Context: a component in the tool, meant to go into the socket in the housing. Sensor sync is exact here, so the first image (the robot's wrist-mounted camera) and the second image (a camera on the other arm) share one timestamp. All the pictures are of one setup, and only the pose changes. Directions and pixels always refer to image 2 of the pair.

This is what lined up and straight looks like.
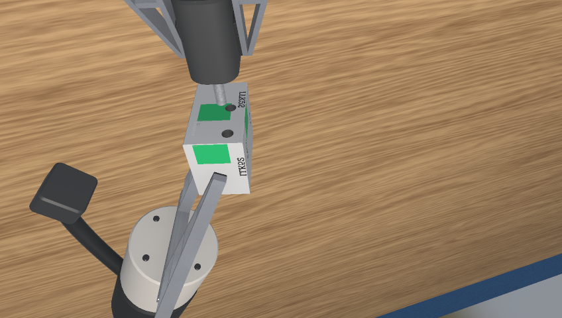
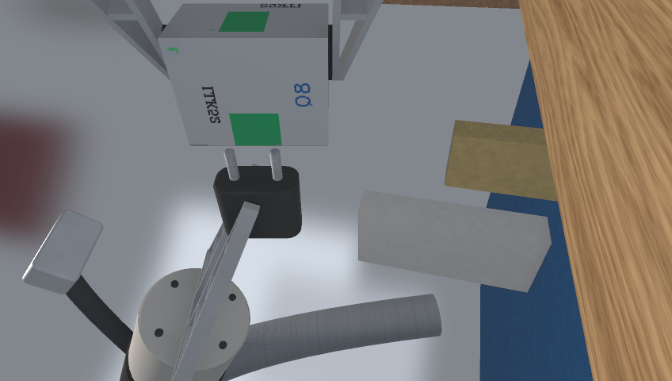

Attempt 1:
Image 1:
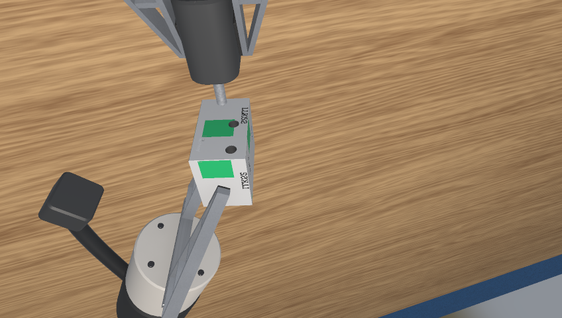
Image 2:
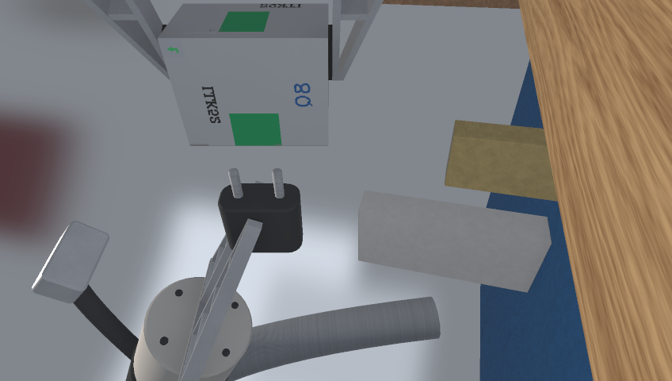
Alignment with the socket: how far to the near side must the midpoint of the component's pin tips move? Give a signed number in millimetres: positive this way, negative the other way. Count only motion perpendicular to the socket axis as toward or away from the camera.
0.0
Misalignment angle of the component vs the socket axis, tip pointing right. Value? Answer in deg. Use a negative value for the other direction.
0
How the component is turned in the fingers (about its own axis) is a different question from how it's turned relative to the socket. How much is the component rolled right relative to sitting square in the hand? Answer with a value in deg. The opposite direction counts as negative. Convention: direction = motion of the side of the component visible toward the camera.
0
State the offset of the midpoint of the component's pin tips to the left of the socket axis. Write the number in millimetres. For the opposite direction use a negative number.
0.1
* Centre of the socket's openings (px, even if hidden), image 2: (245, 114)

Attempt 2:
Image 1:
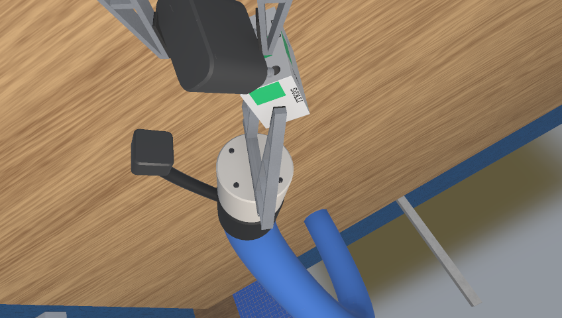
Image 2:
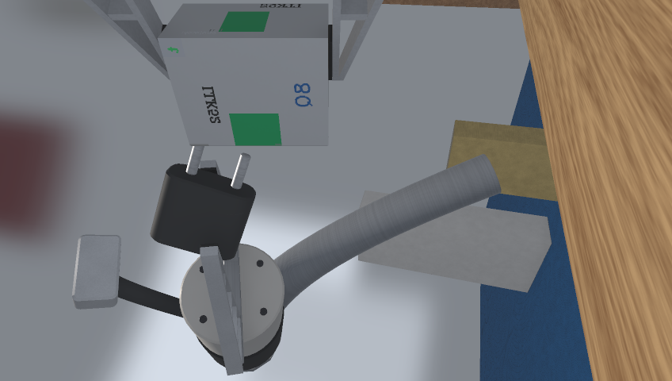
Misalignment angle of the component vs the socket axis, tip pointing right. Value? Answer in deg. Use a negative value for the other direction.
27
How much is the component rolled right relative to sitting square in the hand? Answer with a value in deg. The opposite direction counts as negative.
-22
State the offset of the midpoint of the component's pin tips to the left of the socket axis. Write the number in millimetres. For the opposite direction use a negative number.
10.8
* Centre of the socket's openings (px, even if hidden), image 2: (245, 114)
